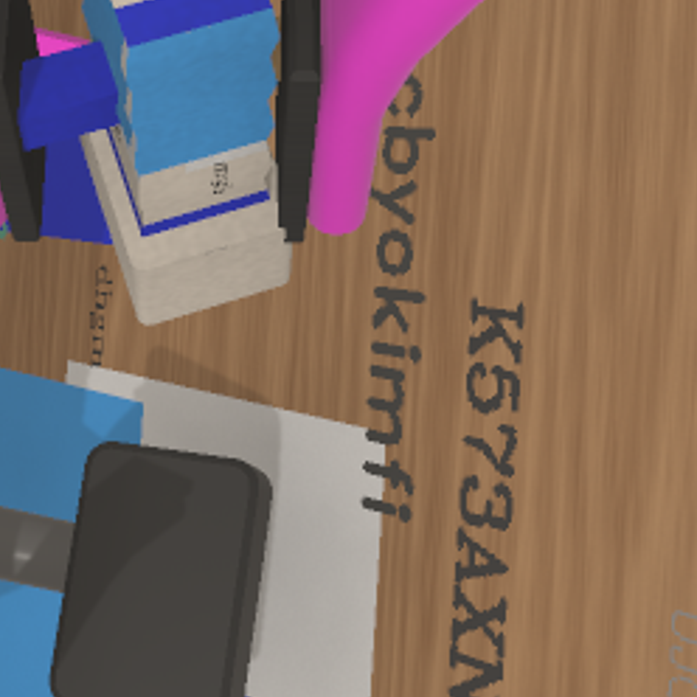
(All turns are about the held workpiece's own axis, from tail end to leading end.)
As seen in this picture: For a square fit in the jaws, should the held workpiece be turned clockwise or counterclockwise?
Clockwise
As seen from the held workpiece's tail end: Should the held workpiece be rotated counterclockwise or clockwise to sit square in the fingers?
Clockwise
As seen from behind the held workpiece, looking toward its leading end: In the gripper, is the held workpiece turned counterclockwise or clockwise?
Counterclockwise
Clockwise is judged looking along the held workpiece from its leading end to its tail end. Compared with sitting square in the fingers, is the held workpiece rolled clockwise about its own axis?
Yes
